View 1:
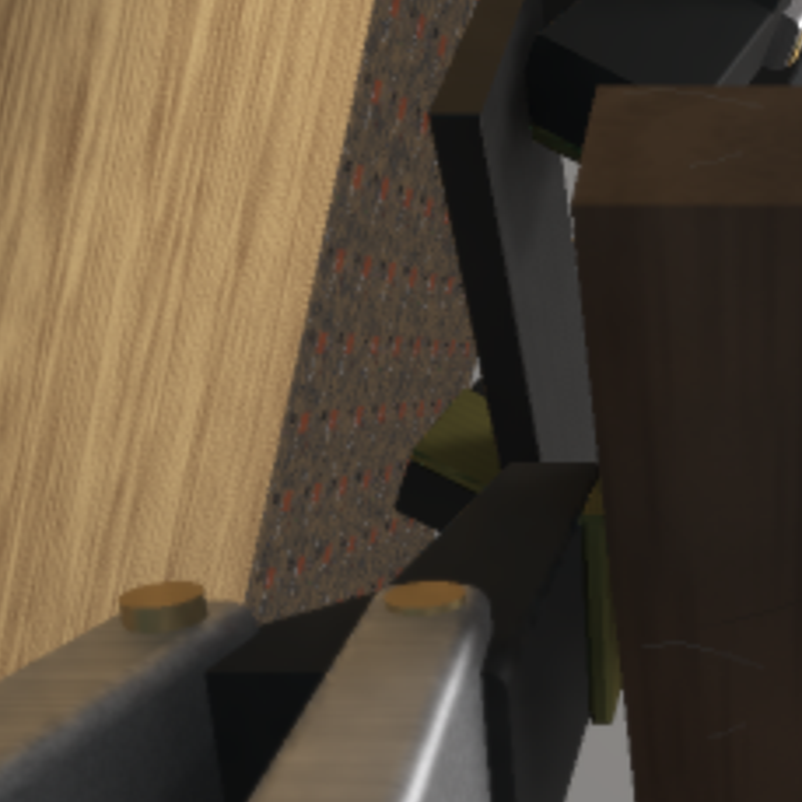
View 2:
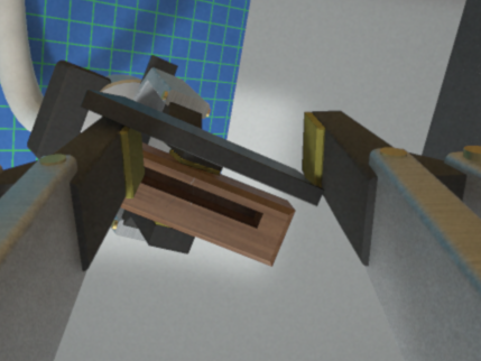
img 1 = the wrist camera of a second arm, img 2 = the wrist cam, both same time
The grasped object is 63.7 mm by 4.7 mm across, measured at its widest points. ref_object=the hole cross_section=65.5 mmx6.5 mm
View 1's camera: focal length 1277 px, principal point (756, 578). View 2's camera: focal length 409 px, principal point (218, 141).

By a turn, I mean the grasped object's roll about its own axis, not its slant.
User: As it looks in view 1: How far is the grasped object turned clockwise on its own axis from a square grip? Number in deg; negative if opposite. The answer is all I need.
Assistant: -24

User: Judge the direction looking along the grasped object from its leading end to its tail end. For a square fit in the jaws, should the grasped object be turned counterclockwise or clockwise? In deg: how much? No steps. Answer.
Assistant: 24° clockwise

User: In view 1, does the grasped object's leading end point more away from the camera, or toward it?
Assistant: Toward

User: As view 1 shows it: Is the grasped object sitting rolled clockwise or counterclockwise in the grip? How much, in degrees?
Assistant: 24° counterclockwise
